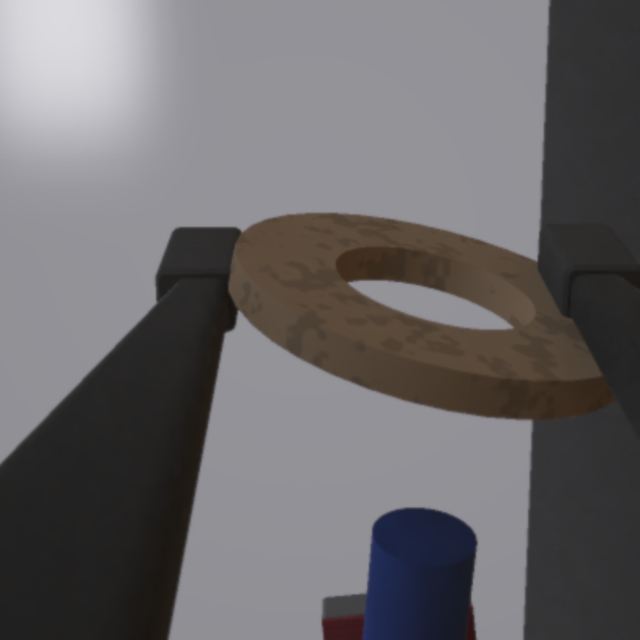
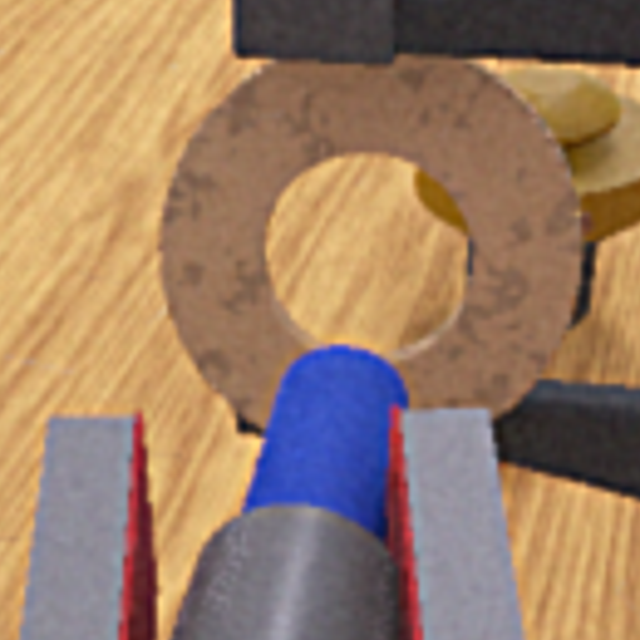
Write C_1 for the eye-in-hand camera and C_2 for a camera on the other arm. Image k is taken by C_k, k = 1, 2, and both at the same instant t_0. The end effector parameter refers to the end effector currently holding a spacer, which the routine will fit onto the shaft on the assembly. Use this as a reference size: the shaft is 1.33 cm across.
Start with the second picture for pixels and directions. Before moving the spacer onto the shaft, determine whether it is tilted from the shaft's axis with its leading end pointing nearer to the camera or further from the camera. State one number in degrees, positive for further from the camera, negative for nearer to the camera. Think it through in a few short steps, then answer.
Leading end at (365, 263)
10 mm back along its center line: (373, 240)
If it were straight, that would be at (374, 227)
The difference has a component of 12.1 px further from the camera
At about 7.97 px/mm, that's 12.1 / 7.97 = 1.5 mm
Its back end leans asin(1.5 / 10) = 9° that way, so its leading end points nearer to the camera
So: -9
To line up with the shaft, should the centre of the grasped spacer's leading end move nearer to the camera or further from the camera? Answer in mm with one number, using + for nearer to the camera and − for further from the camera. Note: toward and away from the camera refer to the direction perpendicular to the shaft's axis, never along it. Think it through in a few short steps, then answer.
The second picture: leading end at (365, 263), shaft at (342, 405)
The first picture: leading end at (425, 320), shaft at (424, 535)
Let g be the gap along the axis, d the offset away from the second picture's camera, and s the offset to the right in the second picture
s ≈ -1.3 mm
In the second picture it looks 16.1 mm out along the axis: 0.5 g - 0.87 d - 0.01 s = 16.1
In the first picture it looks 24.7 mm out along the axis: 0.85 g + 0.16 d - 0.5 s = 24.7
Solving: g = 28.7 mm, d = -2.0 mm
So: -2.0
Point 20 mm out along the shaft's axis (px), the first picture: (439, 391)
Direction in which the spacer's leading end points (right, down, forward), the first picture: [-0.21, 0.93, 0.30]
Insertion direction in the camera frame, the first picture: [-0.06, 0.95, 0.30]
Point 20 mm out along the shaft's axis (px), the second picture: (364, 316)
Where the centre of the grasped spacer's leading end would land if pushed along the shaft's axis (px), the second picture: (335, 383)
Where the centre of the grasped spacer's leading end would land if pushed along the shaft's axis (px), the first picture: (405, 530)
